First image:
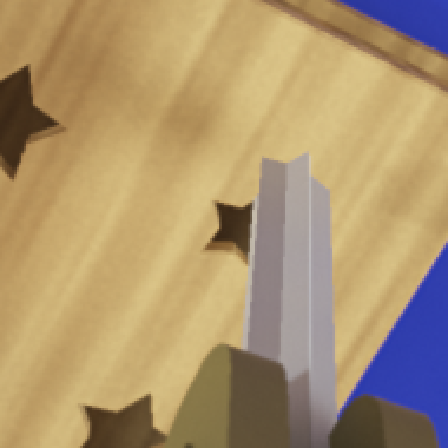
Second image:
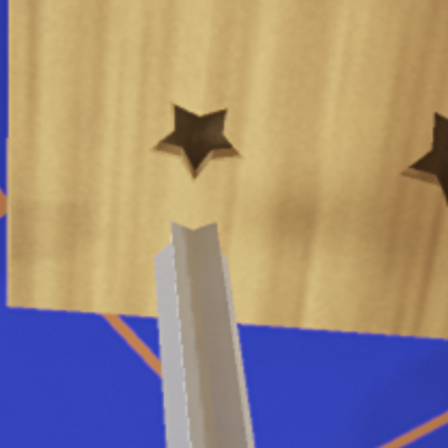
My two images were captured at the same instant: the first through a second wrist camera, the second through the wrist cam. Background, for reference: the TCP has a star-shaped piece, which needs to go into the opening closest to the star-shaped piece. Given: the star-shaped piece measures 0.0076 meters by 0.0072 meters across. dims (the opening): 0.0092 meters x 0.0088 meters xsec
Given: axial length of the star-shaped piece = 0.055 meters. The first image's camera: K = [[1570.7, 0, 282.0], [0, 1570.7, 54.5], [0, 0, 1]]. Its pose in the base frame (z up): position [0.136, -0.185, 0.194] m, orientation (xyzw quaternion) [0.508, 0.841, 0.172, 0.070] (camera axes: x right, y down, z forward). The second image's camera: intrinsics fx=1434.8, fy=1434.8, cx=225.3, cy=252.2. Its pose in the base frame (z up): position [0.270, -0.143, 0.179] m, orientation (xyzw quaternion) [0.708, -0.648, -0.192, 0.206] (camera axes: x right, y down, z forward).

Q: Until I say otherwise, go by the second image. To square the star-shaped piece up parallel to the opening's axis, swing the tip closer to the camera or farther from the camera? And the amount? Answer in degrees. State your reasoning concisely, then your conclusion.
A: Tip at (191, 247)
20 mm back along its center line: (204, 367)
If it were straight, that would be at (186, 366)
The difference has a component of 1.0 px farther from the camera
At about 8.82 px/mm, that's 1.0 / 8.82 = 0.1 mm
Its back end leans asin(0.1 / 20) = 0° that way
Answer: 0°
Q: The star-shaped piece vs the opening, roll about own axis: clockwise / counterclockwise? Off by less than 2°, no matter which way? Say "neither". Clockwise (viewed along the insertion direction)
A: neither
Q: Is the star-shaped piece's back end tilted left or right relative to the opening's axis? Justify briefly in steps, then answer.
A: Tip at (191, 247)
20 mm back along its center line: (204, 367)
If it were straight, that would be at (186, 366)
The difference has a component of 18.5 px right
At about 11.05 px/mm, that's 18.5 / 11.05 = 1.7 mm
Its back end leans asin(1.7 / 20) = 5° that way, so its tip points left
Answer: Right
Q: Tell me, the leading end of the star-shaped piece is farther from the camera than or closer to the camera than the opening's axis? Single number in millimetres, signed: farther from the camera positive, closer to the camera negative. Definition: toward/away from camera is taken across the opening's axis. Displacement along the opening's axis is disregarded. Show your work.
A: The second image: tip at (191, 247), opening at (198, 140)
The first image: tip at (290, 183), opening at (245, 231)
Let g be the gap along the axis, d the offset away from the second image's camera, and s the offset to the right in the second image
s ≈ -0.2 mm
In the second image it looks 10.9 mm out along the axis: 0.47 g + 0.88 d = 10.9
In the first image it looks -4.3 mm out along the axis: 0.46 g - 0.77 d - 0.44 s = -4.3
Solving: g = 5.9 mm, d = 9.2 mm
Answer: +9.2
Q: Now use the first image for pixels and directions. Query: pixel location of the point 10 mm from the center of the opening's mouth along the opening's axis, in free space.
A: (248, 279)
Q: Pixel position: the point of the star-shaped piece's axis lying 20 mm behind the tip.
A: (287, 277)
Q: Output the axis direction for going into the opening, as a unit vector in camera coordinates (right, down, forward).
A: [-0.06, -0.36, 0.93]
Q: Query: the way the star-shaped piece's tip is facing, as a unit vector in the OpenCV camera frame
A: [0.02, -0.32, 0.95]
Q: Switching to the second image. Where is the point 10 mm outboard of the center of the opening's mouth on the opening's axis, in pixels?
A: (195, 190)
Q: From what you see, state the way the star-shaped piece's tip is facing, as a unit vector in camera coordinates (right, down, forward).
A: [-0.08, -0.55, 0.83]
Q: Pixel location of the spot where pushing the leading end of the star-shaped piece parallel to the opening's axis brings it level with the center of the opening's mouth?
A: (192, 217)
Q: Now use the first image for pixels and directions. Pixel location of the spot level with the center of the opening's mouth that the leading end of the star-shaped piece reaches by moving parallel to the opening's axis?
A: (286, 158)
